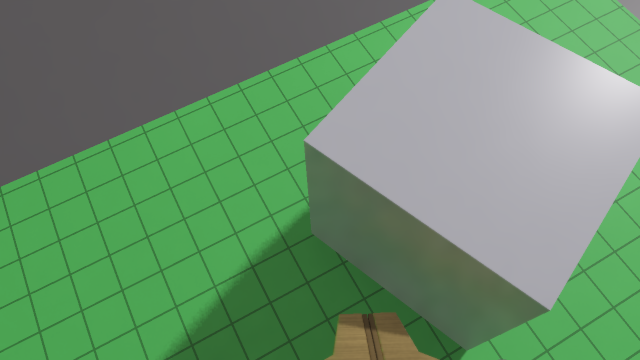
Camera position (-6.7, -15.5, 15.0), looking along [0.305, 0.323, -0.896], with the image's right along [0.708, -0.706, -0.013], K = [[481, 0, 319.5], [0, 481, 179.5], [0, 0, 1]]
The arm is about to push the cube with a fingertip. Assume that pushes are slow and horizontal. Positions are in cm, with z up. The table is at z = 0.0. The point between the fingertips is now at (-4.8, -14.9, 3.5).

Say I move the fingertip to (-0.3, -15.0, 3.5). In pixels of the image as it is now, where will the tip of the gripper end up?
(486, 207)

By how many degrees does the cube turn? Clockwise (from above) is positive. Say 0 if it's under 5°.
-27
